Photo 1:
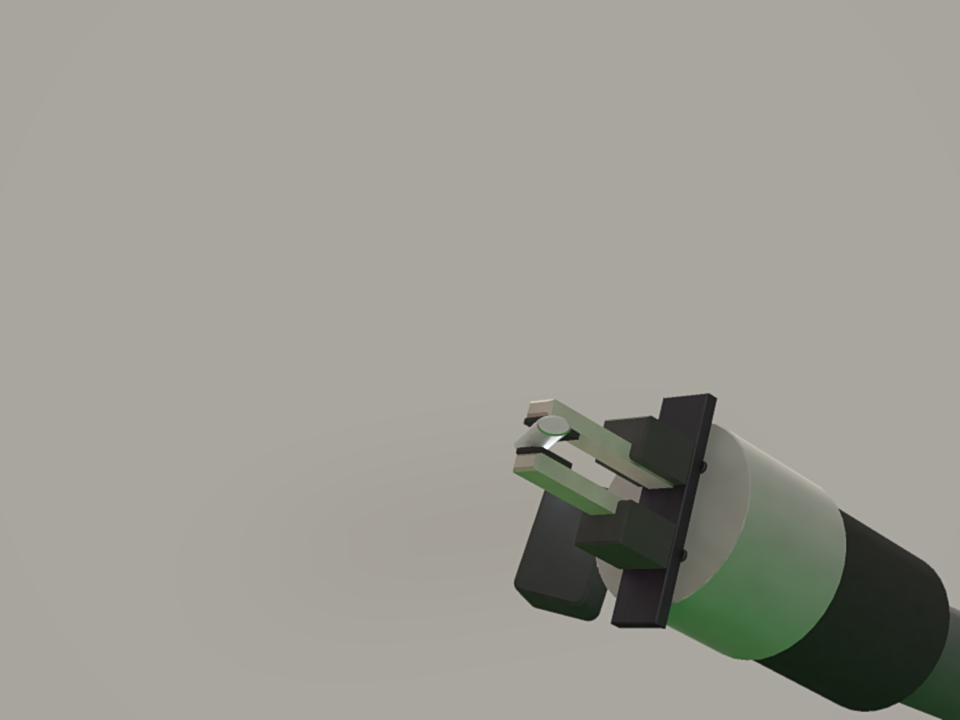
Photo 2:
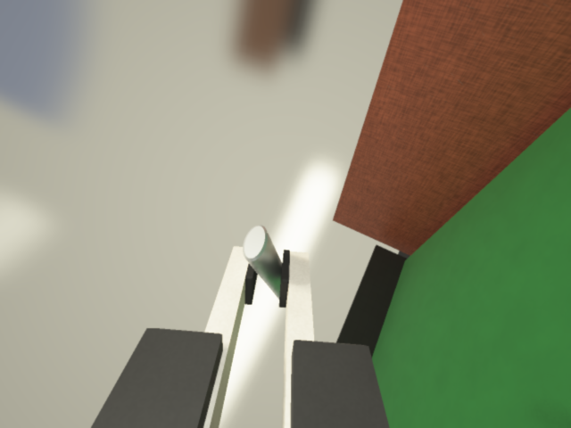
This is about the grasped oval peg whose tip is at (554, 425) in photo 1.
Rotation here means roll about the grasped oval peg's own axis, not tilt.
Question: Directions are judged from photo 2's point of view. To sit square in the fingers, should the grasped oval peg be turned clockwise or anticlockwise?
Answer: anticlockwise
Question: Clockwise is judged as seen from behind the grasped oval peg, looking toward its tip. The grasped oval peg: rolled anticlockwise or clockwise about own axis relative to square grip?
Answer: clockwise
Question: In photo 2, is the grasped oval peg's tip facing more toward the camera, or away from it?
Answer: away
